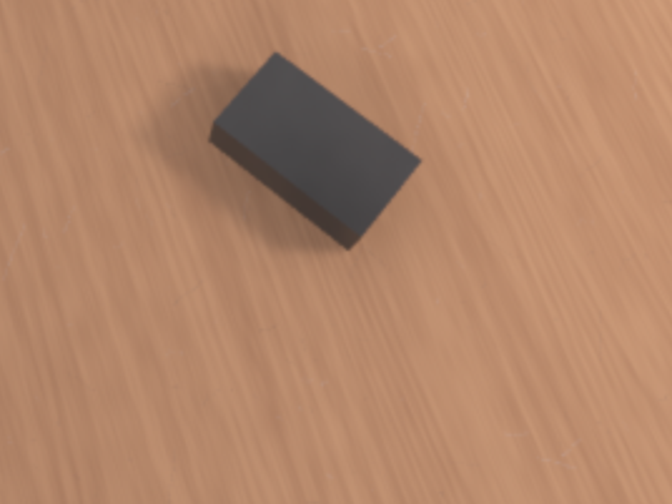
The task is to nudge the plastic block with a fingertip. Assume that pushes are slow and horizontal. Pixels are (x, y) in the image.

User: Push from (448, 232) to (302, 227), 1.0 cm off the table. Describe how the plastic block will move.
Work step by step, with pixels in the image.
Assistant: In the image, it goes mostly left.
The center of mass is at (311, 150).
The push's line passes below the center of mass.
Pushing left, below the center of mass, turns it clockwise.
Answer: It slides, and turns clockwise by about 35° (seen from above).
